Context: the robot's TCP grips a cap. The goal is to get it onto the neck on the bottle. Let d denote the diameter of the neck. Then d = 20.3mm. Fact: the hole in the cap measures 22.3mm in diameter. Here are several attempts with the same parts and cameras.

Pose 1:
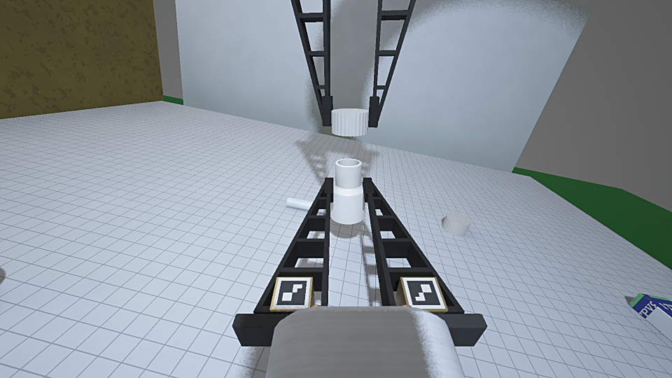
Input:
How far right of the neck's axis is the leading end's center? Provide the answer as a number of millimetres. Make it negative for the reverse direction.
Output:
+0.4
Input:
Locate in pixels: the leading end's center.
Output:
(349,132)

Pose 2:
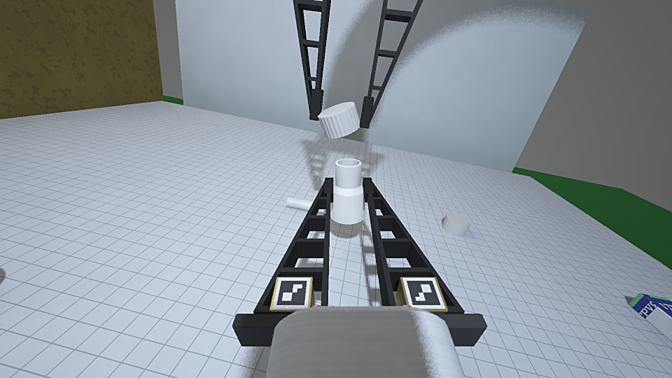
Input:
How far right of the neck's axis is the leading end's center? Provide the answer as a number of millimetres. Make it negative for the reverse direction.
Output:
-4.6
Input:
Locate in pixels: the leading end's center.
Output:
(342,130)

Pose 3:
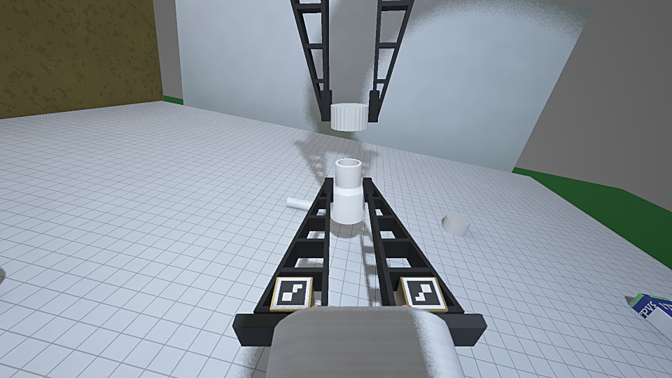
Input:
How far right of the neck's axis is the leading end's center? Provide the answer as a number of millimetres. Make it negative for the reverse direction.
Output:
0.0
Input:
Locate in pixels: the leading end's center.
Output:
(349,127)

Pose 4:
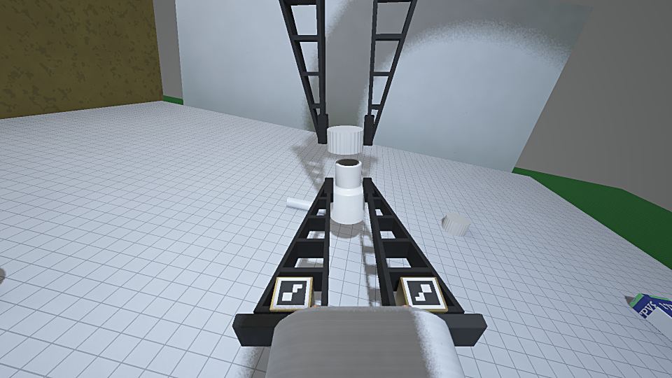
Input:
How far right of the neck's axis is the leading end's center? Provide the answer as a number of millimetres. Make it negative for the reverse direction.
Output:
-2.7
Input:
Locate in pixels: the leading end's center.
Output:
(345,149)
